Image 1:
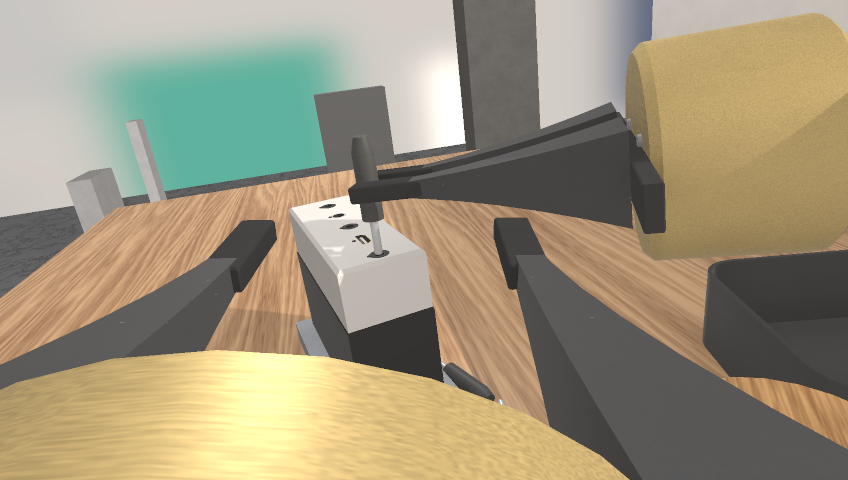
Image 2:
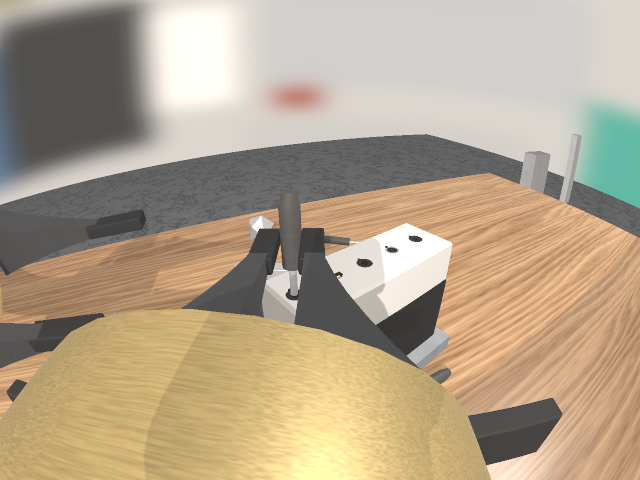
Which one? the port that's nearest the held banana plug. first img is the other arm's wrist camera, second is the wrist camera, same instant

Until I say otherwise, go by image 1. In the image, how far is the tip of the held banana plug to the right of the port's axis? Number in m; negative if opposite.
-0.0001
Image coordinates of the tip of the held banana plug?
(378, 253)
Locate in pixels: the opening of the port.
(379, 254)
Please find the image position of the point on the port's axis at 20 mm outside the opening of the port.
(372, 214)
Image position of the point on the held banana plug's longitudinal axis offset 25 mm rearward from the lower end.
(371, 204)
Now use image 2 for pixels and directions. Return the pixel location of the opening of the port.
(295, 294)
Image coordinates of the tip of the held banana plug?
(294, 294)
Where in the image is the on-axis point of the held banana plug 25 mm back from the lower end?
(291, 253)
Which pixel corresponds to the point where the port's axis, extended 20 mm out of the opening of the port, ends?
(293, 262)
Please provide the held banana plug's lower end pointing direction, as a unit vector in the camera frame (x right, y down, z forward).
[0.01, 0.89, 0.46]
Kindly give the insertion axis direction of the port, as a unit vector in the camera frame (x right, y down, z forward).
[0.01, 0.89, 0.46]
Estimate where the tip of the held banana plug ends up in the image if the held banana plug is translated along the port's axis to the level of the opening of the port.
(294, 294)
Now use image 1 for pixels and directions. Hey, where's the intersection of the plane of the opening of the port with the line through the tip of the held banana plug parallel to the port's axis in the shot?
(379, 254)
